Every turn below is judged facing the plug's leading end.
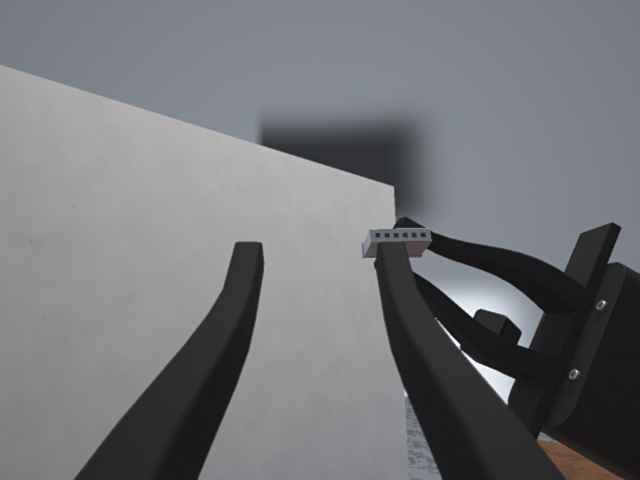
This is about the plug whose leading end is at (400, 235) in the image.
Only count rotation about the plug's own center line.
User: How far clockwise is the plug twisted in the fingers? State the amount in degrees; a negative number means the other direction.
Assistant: -32

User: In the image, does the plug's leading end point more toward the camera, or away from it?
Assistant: toward

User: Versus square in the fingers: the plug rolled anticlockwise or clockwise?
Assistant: anticlockwise
